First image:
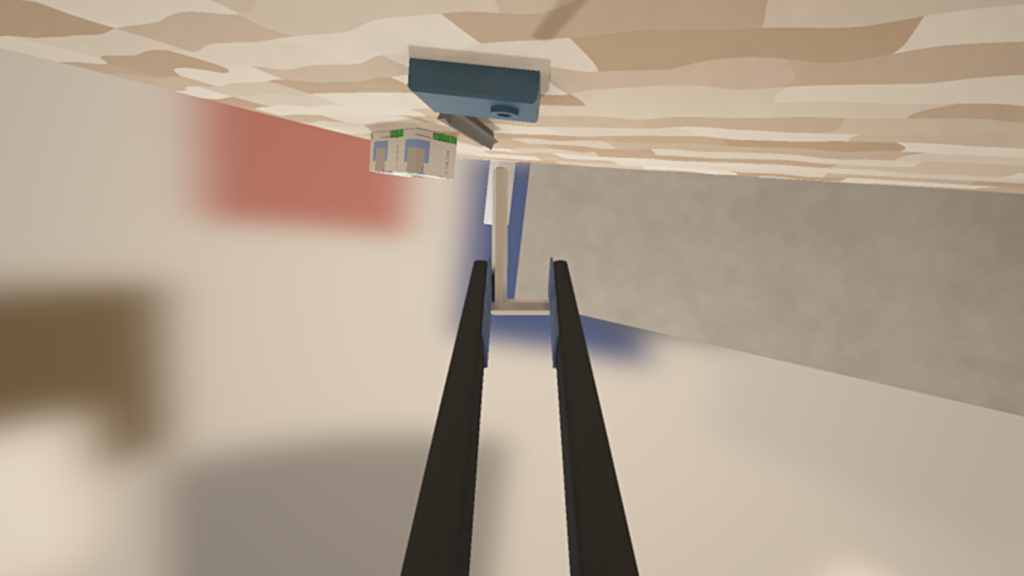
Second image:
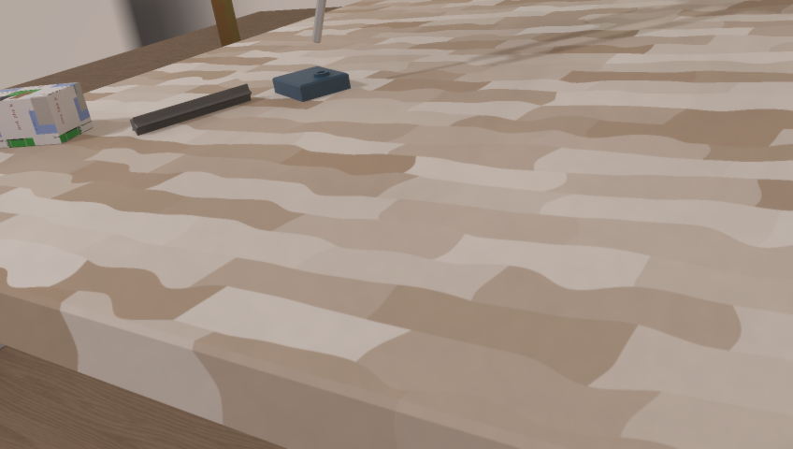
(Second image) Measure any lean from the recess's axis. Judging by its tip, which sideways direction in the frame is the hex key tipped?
Left
